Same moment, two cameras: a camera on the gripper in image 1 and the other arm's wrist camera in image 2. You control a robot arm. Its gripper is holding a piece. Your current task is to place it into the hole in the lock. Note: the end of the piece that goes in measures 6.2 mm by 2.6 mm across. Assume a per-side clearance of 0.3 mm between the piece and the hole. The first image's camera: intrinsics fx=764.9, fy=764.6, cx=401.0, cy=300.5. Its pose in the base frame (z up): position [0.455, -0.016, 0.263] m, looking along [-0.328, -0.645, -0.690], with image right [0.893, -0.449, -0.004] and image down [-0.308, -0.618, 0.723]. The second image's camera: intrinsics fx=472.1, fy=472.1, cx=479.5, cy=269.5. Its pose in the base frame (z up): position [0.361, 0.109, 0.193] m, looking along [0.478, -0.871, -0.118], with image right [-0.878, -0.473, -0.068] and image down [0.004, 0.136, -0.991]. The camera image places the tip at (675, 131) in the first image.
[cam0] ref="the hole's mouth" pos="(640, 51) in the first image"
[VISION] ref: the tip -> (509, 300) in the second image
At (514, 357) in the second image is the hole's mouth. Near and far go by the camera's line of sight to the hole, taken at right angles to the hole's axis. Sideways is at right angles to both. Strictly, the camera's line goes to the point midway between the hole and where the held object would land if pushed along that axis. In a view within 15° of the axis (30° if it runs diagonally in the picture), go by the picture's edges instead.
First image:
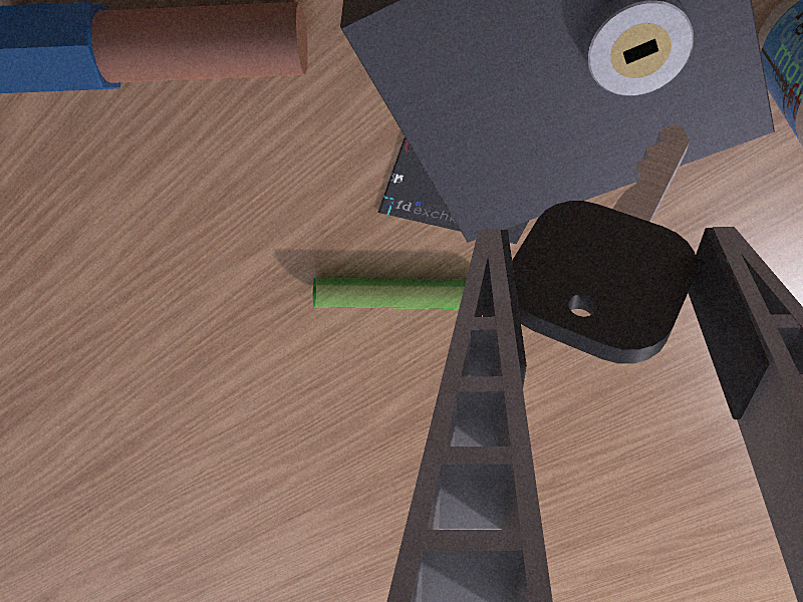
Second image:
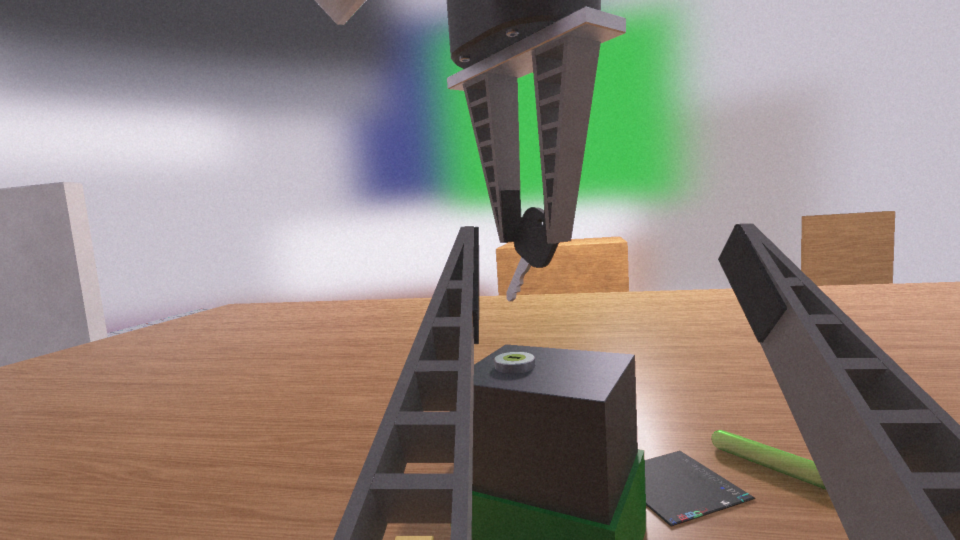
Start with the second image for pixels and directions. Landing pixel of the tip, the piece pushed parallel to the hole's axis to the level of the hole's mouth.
(513, 358)
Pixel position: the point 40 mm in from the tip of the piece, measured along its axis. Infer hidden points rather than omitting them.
(539, 231)
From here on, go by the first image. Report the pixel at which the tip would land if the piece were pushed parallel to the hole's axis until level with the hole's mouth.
(639, 45)
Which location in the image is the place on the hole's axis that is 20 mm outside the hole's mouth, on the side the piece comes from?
(663, 104)
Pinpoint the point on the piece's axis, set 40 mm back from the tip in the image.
(592, 290)
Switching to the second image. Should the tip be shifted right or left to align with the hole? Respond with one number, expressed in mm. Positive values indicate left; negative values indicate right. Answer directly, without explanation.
-0.6
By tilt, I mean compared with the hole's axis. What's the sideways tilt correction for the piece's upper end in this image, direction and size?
Left, 23°
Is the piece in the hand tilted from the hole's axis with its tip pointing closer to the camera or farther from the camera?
farther
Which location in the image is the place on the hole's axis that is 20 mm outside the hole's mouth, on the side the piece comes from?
(512, 320)
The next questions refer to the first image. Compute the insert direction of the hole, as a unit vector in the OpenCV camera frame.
[0.00, -0.72, 0.69]
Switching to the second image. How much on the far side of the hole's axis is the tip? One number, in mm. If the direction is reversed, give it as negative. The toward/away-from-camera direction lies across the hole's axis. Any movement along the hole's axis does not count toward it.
-1.3
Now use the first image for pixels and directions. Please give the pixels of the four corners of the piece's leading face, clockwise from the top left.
(672, 124), (682, 127), (679, 138), (668, 135)
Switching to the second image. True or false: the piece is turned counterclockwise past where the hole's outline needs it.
False
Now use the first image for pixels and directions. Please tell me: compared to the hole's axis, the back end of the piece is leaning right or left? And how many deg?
left, 29°
